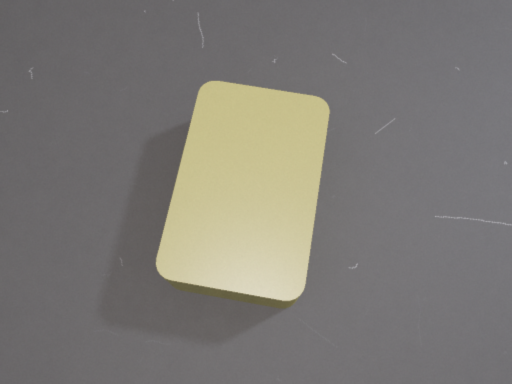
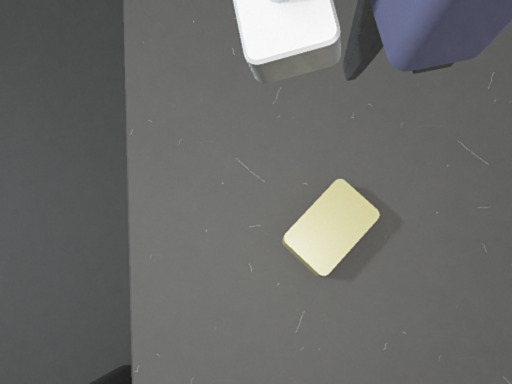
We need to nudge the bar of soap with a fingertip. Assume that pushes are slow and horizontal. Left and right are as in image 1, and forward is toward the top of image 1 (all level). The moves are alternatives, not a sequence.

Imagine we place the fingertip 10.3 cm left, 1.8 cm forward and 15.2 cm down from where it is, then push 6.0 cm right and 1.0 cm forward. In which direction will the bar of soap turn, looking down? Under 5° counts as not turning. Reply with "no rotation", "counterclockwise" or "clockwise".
counterclockwise

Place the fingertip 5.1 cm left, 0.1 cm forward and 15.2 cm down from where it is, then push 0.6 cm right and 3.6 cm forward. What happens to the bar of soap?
It slides, and turns counterclockwise by about 10° (seen from above).

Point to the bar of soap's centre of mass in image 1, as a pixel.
(248, 192)

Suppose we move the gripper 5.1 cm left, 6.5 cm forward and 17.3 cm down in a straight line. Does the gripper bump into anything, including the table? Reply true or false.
true

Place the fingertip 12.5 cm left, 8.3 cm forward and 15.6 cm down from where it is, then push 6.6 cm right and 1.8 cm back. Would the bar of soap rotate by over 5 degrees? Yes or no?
No

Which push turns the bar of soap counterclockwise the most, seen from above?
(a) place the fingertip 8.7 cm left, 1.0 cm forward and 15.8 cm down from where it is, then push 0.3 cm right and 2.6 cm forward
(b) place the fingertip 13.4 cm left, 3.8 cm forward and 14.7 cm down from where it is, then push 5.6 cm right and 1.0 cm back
(b)

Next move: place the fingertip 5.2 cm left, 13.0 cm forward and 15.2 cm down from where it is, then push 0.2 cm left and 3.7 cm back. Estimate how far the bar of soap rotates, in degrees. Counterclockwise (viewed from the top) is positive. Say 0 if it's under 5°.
0

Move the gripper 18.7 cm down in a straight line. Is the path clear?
No

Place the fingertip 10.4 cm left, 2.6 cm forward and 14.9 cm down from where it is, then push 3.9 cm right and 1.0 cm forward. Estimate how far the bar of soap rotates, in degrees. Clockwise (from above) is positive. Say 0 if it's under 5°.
-18

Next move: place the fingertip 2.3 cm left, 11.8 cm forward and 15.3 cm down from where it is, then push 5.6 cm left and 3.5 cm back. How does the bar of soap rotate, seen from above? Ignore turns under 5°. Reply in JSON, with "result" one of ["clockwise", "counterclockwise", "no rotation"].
{"result": "counterclockwise"}

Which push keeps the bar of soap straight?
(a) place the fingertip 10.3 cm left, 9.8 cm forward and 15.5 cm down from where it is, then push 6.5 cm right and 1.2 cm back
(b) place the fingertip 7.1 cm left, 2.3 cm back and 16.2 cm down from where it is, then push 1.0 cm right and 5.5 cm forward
(b)
